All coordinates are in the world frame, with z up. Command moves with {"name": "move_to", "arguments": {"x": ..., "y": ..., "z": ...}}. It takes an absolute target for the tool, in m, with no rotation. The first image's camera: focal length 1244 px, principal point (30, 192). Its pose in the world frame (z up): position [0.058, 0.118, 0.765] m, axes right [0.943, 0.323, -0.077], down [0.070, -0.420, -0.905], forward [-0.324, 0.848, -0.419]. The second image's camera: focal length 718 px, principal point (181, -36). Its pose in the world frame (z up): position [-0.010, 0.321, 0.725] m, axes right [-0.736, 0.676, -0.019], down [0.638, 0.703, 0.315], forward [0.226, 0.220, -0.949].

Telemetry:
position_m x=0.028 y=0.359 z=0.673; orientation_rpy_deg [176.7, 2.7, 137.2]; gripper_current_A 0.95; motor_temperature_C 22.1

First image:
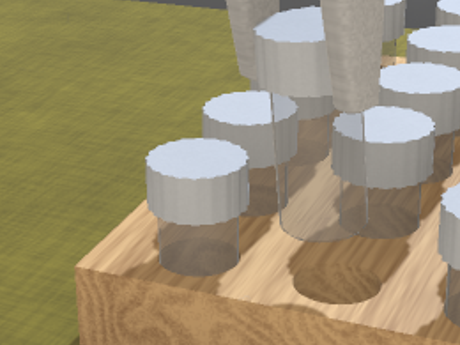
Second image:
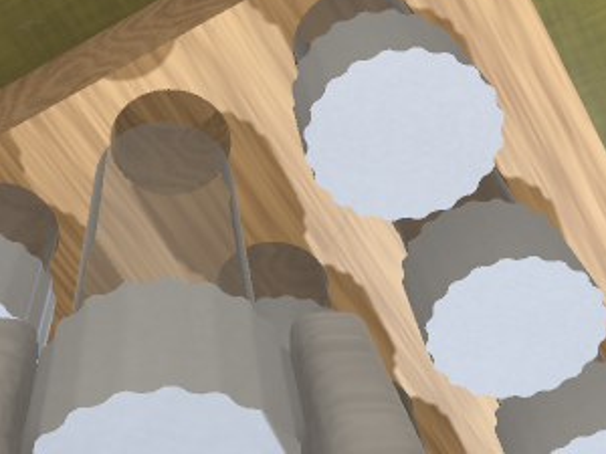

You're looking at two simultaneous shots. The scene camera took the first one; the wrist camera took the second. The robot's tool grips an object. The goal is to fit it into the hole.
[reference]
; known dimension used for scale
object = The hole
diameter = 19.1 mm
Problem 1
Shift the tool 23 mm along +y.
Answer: {"name": "move_to", "arguments": {"x": 0.028, "y": 0.382, "z": 0.673}}
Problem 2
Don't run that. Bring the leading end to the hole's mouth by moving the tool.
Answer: {"name": "move_to", "arguments": {"x": 0.031, "y": 0.362, "z": 0.657}}
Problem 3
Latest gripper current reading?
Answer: 0.95 A
